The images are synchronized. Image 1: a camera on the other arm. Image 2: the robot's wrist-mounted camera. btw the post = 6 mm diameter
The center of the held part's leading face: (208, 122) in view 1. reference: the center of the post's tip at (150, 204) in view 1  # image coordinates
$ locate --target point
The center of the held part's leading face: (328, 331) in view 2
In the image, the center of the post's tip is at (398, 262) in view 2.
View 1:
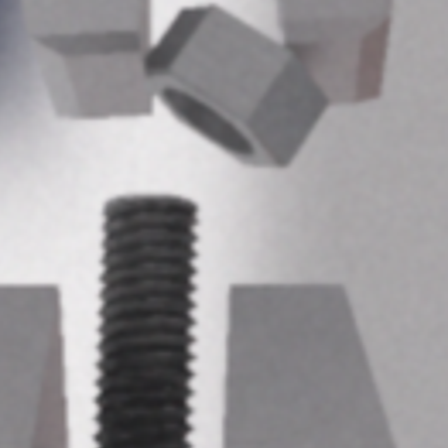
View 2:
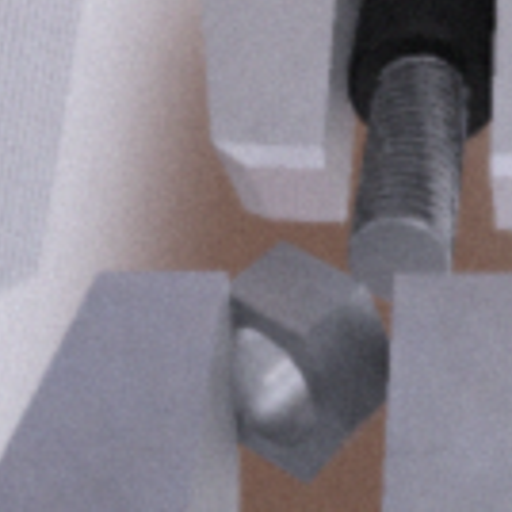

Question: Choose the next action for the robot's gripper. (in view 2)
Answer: Tilt the held part's back end 32.6° right and 5.6° toward the camera, pivoting on its leading end. Shift the held part 0.0032 m right and 0.0010 m toward the camera. Then push it straight on.
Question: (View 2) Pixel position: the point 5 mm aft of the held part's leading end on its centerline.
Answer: (265, 386)
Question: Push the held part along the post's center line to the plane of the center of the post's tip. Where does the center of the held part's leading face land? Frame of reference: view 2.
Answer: (339, 267)
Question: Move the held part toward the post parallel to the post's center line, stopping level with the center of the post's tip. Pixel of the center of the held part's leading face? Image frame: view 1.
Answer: (206, 206)
